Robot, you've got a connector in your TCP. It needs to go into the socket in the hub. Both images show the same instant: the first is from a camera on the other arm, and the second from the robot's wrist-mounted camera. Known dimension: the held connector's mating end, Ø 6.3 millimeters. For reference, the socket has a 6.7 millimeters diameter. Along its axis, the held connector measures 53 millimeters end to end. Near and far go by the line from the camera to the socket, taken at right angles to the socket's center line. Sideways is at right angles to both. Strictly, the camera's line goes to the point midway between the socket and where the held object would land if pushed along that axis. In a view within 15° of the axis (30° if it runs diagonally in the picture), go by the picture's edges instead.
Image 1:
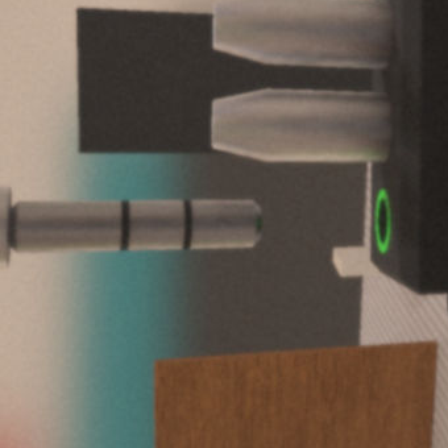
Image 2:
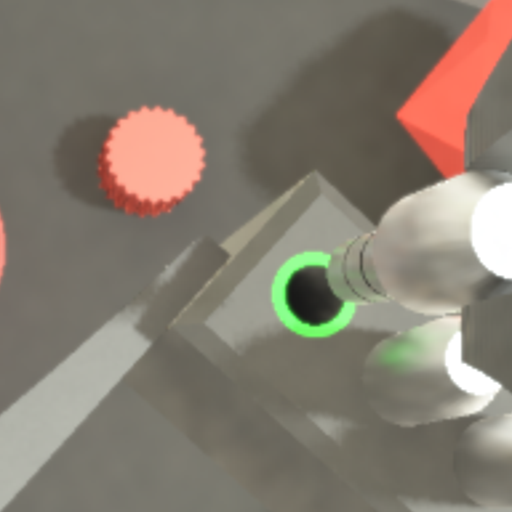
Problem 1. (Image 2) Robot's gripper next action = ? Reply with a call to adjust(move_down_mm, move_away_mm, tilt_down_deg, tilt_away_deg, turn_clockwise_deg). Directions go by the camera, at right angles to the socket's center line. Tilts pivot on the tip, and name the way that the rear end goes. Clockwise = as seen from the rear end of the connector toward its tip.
adjust(0.0, 0.1, -3, 6, 0)

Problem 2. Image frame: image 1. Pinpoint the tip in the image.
(258, 223)

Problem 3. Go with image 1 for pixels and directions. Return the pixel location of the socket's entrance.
(383, 221)

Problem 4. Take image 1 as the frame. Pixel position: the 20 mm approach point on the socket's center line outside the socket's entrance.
(237, 223)

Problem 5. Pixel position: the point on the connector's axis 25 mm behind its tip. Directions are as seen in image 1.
(54, 226)

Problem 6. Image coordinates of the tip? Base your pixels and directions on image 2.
(357, 272)

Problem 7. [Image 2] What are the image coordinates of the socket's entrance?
(314, 294)

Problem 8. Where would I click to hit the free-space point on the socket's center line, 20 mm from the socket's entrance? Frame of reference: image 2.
(366, 268)

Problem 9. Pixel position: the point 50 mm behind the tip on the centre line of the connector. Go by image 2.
(503, 234)

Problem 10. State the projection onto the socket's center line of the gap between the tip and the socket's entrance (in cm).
1.72 cm

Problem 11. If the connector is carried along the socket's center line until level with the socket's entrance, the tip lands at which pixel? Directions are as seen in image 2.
(313, 294)

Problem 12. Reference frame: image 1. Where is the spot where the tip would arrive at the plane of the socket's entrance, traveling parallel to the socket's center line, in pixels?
(383, 221)

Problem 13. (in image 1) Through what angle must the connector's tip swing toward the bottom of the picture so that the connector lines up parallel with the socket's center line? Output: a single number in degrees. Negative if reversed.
0
